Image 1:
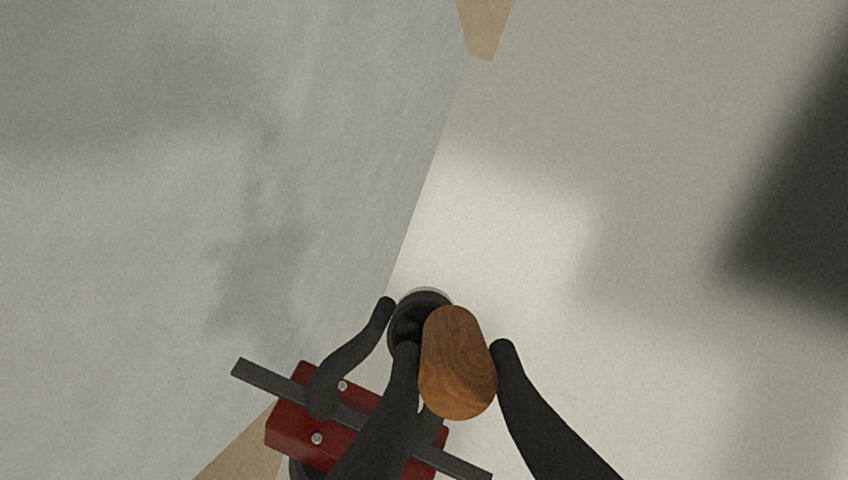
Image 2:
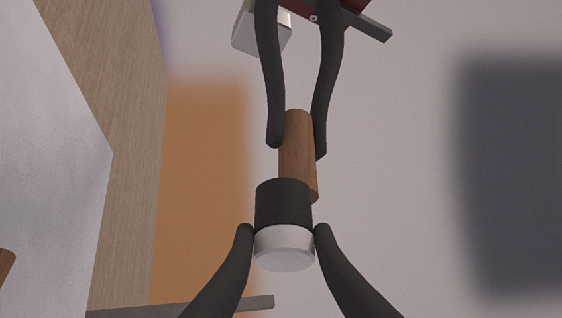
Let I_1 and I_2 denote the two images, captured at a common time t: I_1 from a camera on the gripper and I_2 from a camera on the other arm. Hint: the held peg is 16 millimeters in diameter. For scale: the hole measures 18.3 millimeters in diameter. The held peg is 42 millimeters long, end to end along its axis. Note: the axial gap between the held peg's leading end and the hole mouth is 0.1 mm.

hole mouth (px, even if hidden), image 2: (283, 191)
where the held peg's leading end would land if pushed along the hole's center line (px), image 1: (451, 332)
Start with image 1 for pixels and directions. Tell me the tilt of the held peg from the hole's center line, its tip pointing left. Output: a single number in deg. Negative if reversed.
0.0
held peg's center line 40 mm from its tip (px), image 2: (295, 123)
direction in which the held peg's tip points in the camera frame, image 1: [0.02, -0.06, 1.00]
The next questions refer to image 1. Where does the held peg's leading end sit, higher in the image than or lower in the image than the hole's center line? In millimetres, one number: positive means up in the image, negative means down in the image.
1.5
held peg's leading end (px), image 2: (298, 197)
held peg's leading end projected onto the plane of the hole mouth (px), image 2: (298, 198)
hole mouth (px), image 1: (424, 338)
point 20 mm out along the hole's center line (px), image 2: (282, 151)
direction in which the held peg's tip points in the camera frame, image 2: [0.01, 0.80, -0.61]
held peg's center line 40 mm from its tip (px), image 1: (457, 379)
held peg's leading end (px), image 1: (451, 333)
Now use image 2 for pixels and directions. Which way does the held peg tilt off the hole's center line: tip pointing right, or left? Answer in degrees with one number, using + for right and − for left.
0.0
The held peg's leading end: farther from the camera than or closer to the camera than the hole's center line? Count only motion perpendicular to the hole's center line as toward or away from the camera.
farther
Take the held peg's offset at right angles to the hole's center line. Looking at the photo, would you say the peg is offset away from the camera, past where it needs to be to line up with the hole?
Yes
